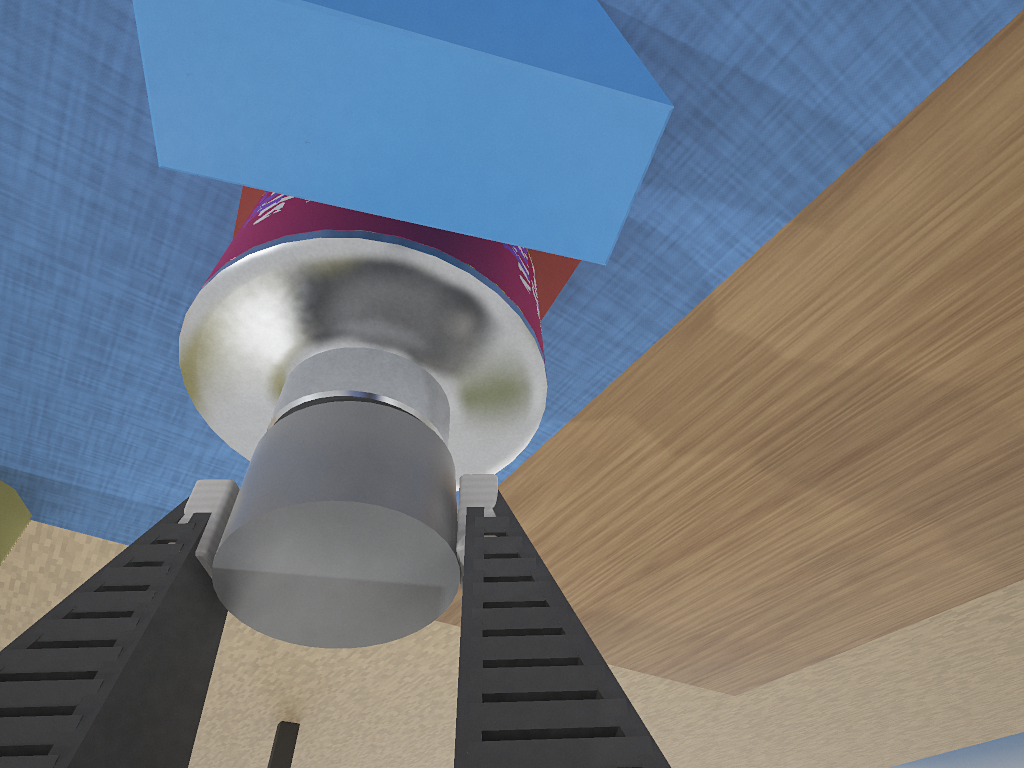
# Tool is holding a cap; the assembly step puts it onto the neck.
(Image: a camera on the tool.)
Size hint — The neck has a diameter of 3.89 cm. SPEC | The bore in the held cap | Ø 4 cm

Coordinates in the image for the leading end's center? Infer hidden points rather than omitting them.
(356, 478)
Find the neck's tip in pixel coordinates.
(357, 456)
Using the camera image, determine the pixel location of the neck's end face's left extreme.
(268, 441)
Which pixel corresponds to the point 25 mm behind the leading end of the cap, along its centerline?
(341, 577)
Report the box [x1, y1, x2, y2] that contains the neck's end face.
[268, 396, 443, 506]
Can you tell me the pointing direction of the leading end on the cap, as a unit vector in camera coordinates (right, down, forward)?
[-0.11, -0.58, 0.81]
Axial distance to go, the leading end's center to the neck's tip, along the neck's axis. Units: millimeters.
4.2 mm
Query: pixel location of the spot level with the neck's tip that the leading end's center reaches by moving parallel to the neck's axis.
(359, 463)
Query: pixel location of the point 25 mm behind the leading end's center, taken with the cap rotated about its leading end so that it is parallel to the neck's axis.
(333, 587)
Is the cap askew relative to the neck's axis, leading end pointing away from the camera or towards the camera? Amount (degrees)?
Away, 8°
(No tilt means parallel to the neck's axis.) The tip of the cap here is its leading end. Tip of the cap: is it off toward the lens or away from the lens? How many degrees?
Away from the lens, 8°
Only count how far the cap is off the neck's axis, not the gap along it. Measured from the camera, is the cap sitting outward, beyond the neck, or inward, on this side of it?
Outward
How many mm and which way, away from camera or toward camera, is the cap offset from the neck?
2.2 mm away from the camera.
